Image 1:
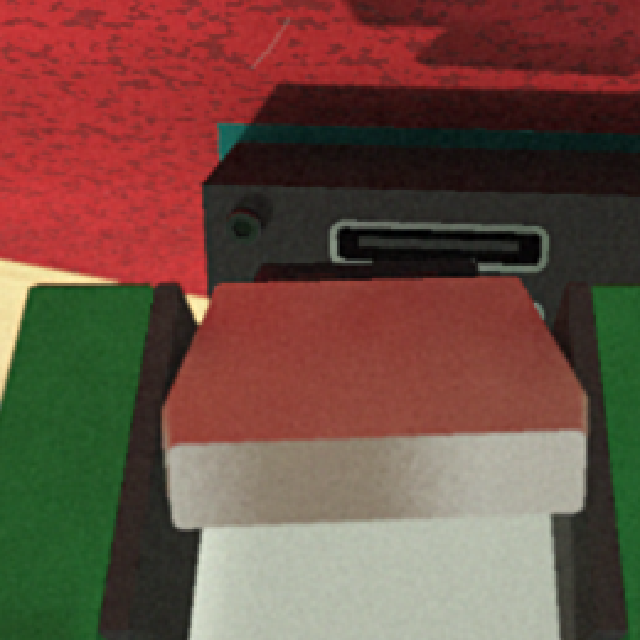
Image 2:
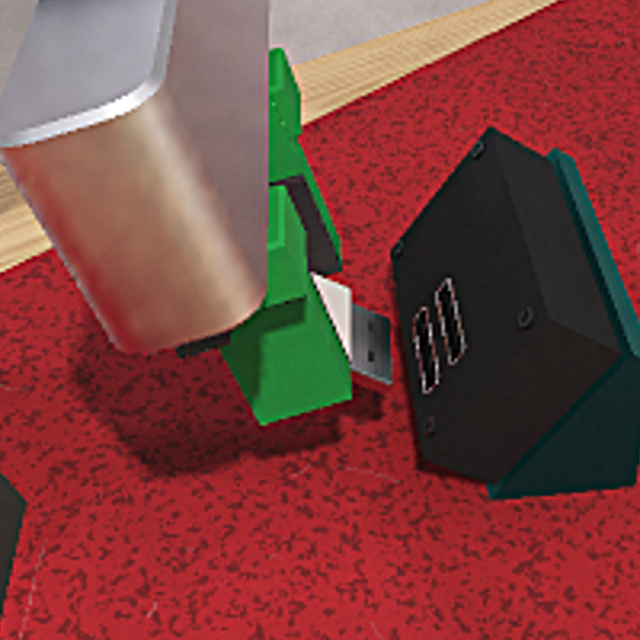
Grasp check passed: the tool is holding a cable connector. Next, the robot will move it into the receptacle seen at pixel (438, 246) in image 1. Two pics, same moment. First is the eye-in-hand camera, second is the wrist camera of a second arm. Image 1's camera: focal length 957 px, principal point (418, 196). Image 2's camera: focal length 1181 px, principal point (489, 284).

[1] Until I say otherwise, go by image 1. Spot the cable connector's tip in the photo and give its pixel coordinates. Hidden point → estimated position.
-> (367, 277)

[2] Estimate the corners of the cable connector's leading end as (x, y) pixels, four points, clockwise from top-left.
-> (256, 263), (476, 258), (476, 290), (257, 296)

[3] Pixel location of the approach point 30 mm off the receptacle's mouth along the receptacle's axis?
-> (434, 353)

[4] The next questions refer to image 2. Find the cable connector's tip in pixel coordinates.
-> (387, 355)

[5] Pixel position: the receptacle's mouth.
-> (425, 349)

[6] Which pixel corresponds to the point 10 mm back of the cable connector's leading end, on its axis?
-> (350, 340)

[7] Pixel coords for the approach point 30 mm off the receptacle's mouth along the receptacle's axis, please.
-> (323, 304)

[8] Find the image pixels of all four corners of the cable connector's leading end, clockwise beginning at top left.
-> (390, 317), (392, 384), (384, 396), (383, 328)

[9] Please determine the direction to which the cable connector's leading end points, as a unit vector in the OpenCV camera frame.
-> [0.86, 0.38, 0.35]

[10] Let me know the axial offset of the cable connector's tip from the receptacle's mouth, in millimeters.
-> 12

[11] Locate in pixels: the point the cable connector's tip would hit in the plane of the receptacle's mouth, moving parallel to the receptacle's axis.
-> (428, 372)

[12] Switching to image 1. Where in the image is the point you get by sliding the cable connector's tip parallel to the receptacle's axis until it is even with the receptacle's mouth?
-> (375, 240)

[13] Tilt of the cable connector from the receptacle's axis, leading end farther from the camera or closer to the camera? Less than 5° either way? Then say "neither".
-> Farther

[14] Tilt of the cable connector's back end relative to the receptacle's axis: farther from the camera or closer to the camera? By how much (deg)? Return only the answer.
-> 6° closer

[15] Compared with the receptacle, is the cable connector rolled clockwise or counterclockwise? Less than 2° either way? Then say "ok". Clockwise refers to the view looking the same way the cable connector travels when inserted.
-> ok

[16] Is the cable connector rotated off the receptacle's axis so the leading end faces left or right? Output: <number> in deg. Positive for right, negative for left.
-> -5

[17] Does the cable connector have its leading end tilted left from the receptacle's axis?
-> Yes

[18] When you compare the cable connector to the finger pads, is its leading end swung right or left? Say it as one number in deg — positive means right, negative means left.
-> -4

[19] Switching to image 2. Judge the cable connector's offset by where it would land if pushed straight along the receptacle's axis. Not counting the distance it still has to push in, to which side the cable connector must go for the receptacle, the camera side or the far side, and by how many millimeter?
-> To the far side, 7 mm.

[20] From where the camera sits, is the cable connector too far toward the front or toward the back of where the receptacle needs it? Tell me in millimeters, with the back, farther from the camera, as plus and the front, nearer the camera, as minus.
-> -7 mm
